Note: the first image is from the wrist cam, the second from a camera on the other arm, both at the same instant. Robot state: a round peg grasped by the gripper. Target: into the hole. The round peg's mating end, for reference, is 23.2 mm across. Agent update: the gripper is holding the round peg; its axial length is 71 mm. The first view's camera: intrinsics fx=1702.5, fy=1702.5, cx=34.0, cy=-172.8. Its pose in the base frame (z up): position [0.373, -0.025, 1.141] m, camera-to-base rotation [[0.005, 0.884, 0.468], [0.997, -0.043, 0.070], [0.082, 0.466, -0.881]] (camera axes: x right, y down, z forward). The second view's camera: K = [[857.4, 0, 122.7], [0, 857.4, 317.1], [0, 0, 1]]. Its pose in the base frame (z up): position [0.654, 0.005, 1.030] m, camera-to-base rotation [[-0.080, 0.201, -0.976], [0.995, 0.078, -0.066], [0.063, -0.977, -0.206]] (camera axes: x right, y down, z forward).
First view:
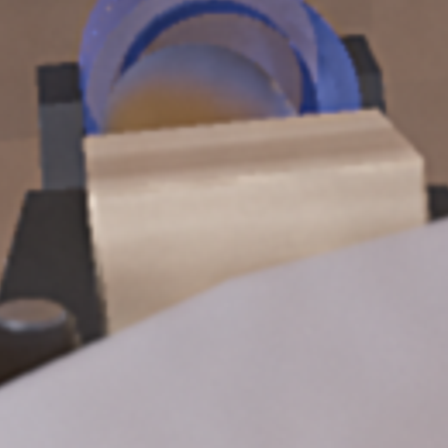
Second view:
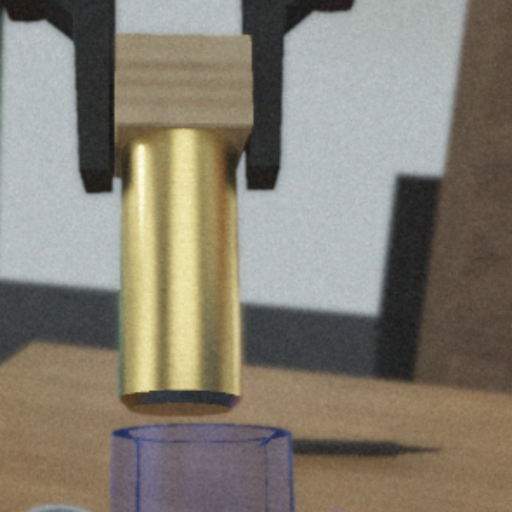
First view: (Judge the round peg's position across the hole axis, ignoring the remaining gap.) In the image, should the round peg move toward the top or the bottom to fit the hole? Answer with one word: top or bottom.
top

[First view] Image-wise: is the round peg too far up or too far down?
Too far down

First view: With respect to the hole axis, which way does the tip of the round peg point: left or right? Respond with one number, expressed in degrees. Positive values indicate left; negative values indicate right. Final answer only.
0

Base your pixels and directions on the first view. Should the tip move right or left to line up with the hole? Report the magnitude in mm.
Right, 3.8 mm

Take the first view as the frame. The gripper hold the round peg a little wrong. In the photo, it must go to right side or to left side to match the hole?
Right side
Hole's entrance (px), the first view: (222, 113)
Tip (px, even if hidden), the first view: (194, 136)
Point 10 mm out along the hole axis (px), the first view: (231, 131)
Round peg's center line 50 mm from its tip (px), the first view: (241, 261)
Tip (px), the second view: (180, 410)
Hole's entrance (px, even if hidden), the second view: (200, 433)
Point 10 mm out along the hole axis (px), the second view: (200, 381)
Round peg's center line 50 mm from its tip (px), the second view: (178, 161)
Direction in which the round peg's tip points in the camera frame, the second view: [-0.01, 0.97, -0.24]
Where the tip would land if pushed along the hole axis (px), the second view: (180, 432)
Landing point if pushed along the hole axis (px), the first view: (191, 128)

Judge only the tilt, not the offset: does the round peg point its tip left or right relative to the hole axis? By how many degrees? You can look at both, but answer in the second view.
0°
